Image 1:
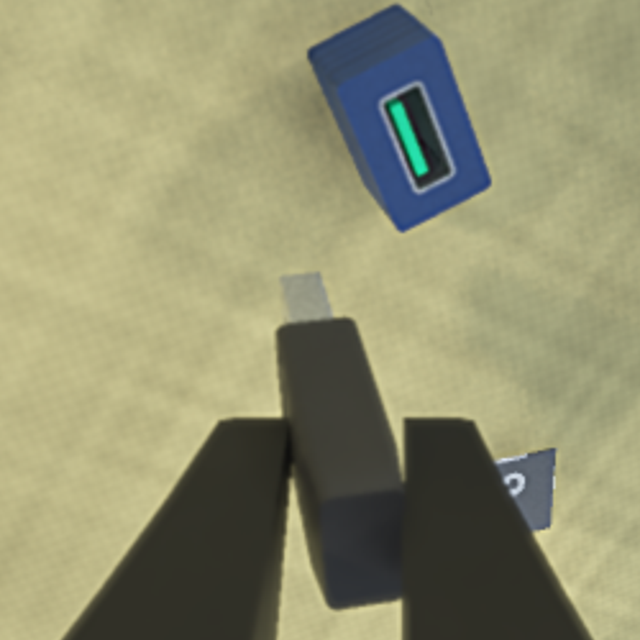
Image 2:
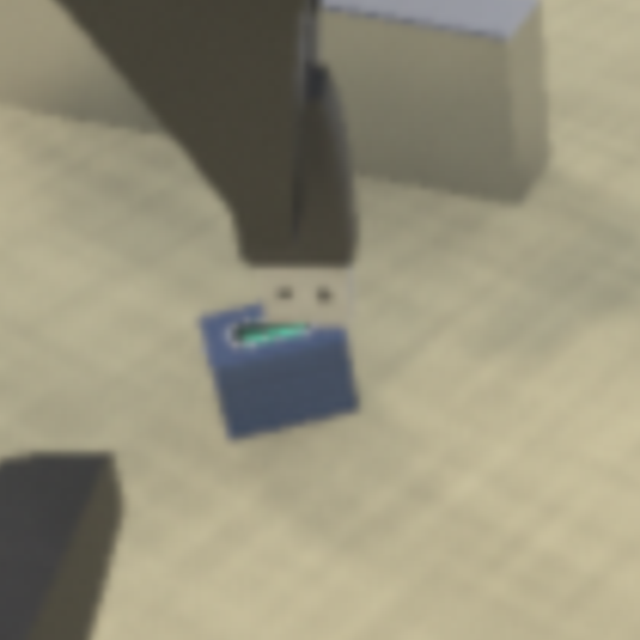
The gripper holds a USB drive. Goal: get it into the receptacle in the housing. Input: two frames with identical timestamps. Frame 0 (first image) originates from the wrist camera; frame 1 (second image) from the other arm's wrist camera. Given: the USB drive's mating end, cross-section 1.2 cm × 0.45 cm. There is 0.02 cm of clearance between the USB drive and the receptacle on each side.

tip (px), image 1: [302, 320]
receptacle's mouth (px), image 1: [418, 138]
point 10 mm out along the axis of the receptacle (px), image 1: [445, 169]
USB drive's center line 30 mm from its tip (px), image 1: [347, 488]
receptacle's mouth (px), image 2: [272, 327]
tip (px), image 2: [312, 314]
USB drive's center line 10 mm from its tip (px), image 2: [303, 259]
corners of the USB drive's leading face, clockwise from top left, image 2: [271, 301], [357, 304], [353, 327], [266, 324]
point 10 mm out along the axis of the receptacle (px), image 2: [261, 274]
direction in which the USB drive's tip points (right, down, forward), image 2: [-0.01, 0.63, 0.78]
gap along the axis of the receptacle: 17.8 mm
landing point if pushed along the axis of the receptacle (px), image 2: [330, 412]
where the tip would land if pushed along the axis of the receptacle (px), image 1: [268, 252]
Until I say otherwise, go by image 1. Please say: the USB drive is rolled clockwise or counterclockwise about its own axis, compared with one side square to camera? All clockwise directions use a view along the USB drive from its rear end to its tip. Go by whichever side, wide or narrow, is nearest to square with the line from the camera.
clockwise
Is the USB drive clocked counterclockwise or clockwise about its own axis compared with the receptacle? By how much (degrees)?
clockwise, 21°
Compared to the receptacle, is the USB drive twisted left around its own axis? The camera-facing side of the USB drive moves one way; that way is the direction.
no
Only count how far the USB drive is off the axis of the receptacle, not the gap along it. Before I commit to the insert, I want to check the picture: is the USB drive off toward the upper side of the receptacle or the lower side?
It's off toward the lower side in the picture.
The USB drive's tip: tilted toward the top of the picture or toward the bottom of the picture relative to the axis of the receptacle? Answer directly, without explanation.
up
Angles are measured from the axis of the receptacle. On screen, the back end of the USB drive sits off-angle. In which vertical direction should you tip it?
Up
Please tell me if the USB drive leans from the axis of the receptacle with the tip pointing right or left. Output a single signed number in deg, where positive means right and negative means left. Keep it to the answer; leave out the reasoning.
6
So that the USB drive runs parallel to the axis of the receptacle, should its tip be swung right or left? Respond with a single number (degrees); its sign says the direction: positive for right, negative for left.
-6
